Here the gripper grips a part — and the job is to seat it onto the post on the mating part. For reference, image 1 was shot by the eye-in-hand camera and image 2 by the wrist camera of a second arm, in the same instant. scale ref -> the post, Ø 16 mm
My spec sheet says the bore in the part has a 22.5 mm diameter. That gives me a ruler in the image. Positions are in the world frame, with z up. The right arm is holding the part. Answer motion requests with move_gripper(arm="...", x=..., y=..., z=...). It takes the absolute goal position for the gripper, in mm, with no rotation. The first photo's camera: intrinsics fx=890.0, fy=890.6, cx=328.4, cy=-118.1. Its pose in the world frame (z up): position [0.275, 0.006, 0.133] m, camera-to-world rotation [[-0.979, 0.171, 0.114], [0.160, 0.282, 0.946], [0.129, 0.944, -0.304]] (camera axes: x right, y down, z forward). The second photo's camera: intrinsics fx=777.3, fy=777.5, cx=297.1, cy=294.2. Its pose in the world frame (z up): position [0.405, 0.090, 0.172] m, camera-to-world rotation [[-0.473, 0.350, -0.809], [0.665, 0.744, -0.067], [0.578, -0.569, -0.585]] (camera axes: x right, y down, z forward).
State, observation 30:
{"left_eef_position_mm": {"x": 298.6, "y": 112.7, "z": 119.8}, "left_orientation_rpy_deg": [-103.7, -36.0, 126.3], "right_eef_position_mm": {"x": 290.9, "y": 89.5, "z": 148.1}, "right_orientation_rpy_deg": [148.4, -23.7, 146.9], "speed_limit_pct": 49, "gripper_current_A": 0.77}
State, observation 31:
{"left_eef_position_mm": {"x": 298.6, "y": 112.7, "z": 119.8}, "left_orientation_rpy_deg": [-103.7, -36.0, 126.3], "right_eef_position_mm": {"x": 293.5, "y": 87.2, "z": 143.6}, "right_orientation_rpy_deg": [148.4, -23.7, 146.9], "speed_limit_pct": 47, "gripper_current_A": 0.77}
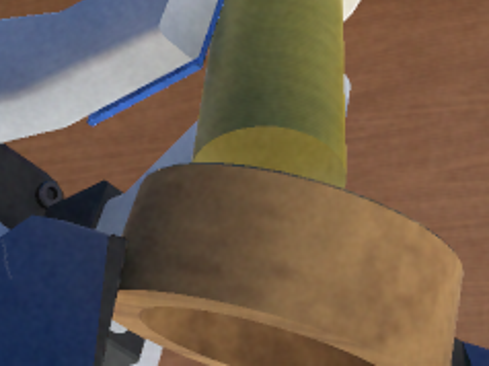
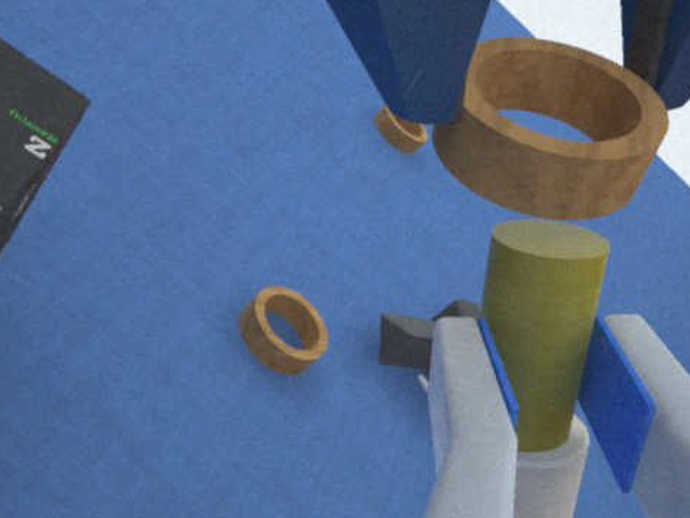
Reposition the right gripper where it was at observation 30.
move_gripper(arm="right", x=290.9, y=89.5, z=148.1)
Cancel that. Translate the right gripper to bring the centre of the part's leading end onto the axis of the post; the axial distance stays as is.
move_gripper(arm="right", x=298.1, y=91.1, z=146.7)
